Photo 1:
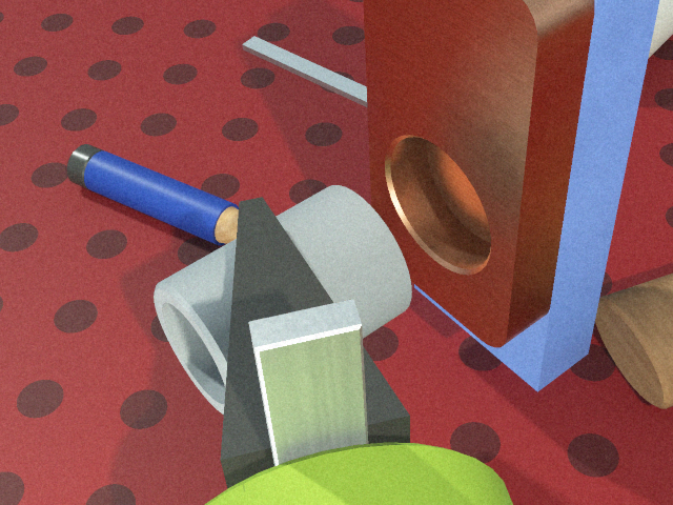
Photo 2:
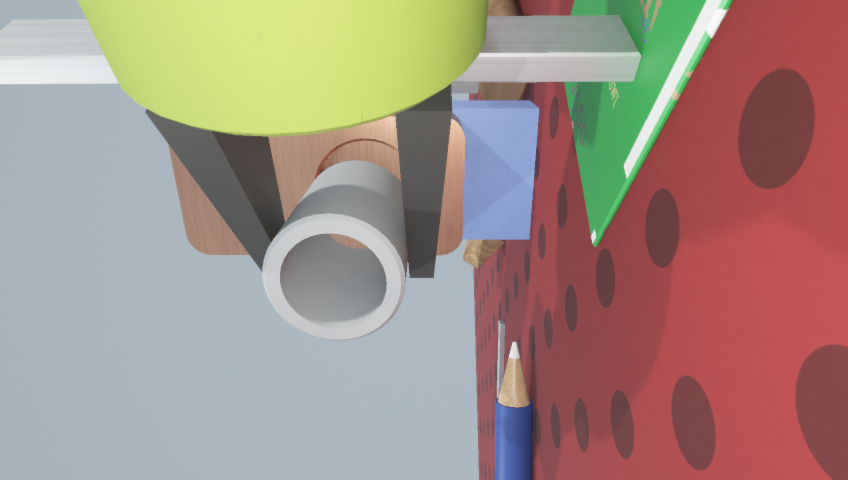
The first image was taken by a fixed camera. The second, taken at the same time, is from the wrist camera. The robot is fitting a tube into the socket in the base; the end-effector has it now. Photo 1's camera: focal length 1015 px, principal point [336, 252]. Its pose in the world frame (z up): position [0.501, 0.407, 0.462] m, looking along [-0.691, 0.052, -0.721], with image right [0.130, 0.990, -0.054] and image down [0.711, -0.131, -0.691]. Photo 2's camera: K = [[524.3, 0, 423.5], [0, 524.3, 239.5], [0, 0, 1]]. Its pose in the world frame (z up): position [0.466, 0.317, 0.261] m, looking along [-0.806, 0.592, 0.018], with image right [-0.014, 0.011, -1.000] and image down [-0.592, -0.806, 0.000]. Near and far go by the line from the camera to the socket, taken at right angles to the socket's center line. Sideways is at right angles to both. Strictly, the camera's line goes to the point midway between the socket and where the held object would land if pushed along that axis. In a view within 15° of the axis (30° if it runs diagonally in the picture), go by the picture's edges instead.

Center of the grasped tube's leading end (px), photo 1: [364, 250]
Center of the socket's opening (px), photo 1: [435, 206]
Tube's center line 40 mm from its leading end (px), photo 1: [226, 333]
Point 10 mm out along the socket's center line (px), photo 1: [405, 224]
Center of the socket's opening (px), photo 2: [367, 191]
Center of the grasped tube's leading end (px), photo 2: [358, 212]
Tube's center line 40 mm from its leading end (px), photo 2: [339, 266]
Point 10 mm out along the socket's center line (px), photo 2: [363, 199]
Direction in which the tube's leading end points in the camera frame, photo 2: [0.01, -0.40, 0.92]
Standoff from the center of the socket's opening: 23 mm
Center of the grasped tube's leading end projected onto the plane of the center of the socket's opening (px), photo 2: [367, 191]
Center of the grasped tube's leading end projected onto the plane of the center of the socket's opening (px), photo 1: [435, 206]

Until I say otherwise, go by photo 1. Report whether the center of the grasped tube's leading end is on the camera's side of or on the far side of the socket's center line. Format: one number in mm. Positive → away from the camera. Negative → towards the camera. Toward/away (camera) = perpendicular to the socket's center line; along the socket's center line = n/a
0

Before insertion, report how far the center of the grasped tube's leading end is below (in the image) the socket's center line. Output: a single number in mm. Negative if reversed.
0

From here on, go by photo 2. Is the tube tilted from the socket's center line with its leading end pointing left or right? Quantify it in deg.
0 degrees
